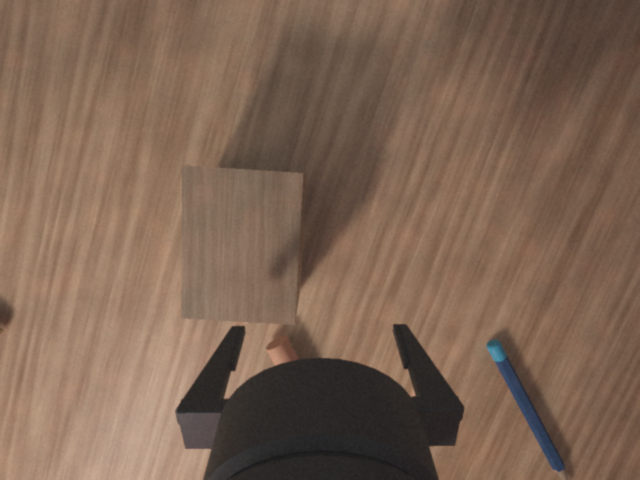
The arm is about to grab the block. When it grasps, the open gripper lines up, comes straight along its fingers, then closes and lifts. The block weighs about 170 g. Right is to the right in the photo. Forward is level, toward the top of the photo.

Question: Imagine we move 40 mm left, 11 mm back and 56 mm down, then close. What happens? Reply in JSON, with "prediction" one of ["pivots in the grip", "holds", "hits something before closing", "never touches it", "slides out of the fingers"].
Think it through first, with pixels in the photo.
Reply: Open fingertips: (198, 309) and (310, 308)
Their height above the table: 24 mm
Way in: clear.
Between the pads: nothing. They close 3 mm to the side of it.
Answer: {"prediction": "never touches it"}

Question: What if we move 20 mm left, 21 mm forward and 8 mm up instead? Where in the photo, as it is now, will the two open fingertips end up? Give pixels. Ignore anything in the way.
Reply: (195, 290) and (352, 289)

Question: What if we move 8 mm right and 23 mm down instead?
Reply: (268, 311) and (398, 310)

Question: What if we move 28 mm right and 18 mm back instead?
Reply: (304, 363) and (448, 362)
